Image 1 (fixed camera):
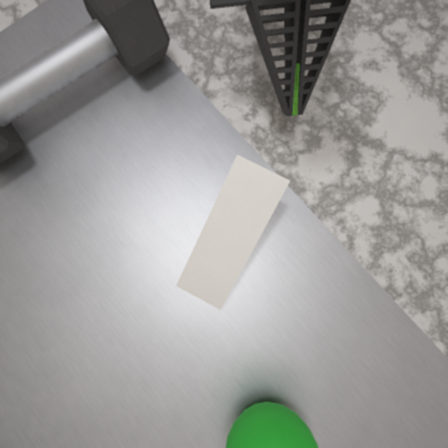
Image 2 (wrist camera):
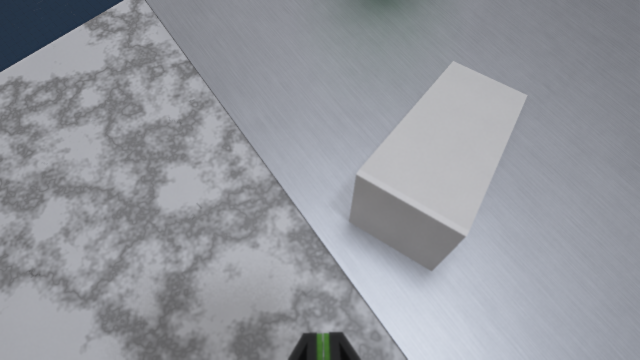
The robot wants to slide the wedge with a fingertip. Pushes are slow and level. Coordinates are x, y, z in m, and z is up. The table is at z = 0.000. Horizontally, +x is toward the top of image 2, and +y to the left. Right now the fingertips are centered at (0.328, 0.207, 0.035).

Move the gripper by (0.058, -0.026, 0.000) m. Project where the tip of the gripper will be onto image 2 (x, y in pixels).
(400, 160)

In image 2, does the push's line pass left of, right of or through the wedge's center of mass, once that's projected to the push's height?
Left of it

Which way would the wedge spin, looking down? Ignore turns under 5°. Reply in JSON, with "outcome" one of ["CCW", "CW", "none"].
{"outcome": "CW"}
